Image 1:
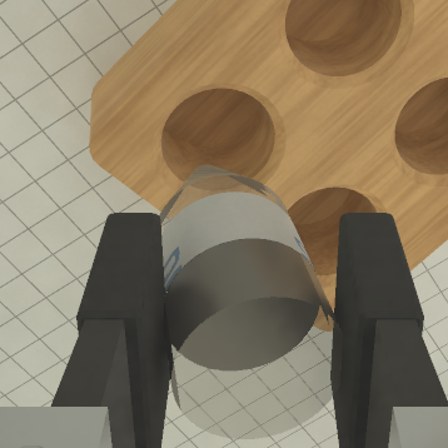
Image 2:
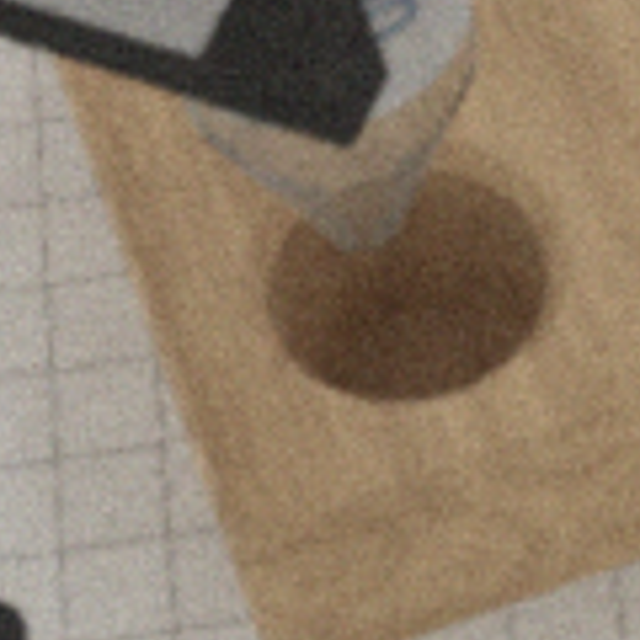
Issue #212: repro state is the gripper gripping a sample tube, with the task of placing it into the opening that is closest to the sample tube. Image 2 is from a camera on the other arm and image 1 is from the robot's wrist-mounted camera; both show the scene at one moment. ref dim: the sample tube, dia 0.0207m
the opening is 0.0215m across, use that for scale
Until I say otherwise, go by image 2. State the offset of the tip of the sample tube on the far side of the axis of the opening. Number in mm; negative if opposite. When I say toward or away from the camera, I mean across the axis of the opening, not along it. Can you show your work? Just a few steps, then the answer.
Image 2: tip at (363, 222), opening at (404, 270)
Image 1: tip at (205, 178), opening at (219, 145)
Let g be the gap along the axis, d the offset away from image 2's camera, and s the offset to the right in image 2
s ≈ -2.3 mm
In image 2 it looks 4.0 mm out along the axis: 0.57 g + 0.82 d + 0.01 s = 4.0
In image 1 it looks 4.7 mm out along the axis: 0.48 g - 0.33 d + 0.82 s = 4.7
Solving: g = 11.6 mm, d = -3.1 mm
Answer: -3.1
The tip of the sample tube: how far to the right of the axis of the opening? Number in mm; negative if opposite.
-2.3
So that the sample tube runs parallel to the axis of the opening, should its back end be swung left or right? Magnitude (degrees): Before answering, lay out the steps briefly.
Tip at (363, 222)
10 mm back along its center line: (344, 137)
If it were straight, that would be at (347, 140)
The difference has a component of 1.5 px left
At about 14.26 px/mm, that's 1.5 / 14.26 = 0.1 mm
Its back end leans asin(0.1 / 10) = 1° that way, so its tip points right
Answer: Right, 1°
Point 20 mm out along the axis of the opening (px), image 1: (236, 201)
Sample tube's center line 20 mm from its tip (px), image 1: (223, 241)
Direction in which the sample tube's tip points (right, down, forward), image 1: [-0.19, -0.40, 0.90]
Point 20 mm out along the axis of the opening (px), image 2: (374, 111)
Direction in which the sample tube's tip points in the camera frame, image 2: [0.08, 0.61, 0.78]
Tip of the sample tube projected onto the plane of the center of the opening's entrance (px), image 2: (381, 311)
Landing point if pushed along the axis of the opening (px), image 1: (198, 146)
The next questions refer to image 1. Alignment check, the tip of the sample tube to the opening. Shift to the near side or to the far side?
Far side
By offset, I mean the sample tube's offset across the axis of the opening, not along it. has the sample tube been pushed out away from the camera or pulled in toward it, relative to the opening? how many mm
pulled in toward the camera, 0.8 mm
